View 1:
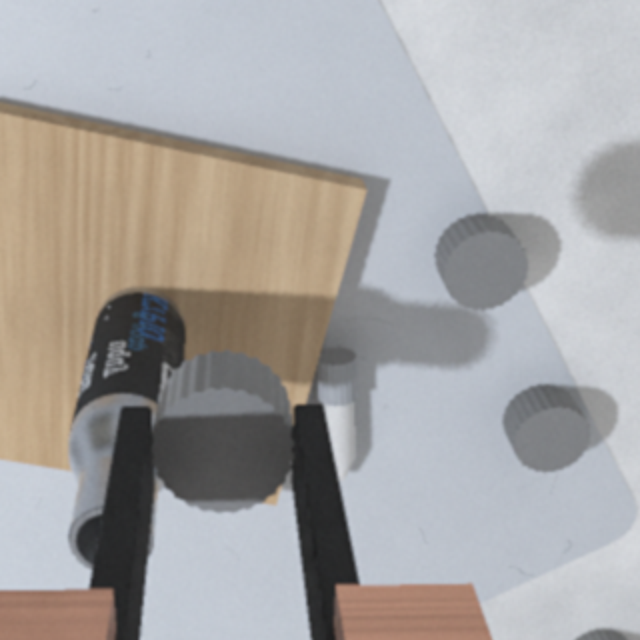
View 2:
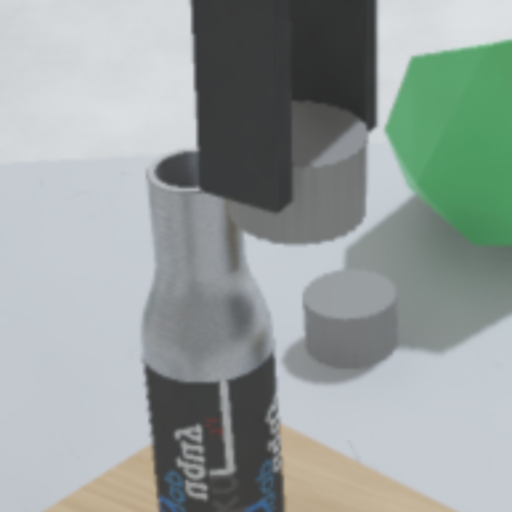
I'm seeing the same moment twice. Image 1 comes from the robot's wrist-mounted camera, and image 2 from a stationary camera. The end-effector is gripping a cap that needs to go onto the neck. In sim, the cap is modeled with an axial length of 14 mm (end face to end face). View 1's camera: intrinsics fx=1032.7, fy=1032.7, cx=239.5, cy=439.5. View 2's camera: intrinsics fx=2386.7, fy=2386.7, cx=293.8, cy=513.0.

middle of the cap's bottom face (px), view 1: (224, 411)
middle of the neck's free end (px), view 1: (110, 542)
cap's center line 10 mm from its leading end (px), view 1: (223, 439)
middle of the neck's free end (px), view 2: (192, 169)
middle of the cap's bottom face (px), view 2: (297, 210)
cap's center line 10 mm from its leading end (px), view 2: (298, 156)
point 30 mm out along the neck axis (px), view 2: (179, 15)
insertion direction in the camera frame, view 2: [0.05, 0.80, 0.60]
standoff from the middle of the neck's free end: 12 mm
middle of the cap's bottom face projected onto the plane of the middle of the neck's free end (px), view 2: (301, 274)
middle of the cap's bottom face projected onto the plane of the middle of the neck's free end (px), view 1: (223, 377)
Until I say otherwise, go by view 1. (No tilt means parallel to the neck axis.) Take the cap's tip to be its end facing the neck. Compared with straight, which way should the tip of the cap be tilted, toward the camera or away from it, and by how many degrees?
Toward the camera, 3°
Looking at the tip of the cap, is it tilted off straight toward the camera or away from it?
Away
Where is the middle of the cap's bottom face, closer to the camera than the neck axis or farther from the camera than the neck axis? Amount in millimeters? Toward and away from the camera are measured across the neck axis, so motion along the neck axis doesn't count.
38 mm closer
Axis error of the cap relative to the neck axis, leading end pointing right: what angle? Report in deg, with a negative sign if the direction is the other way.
+2
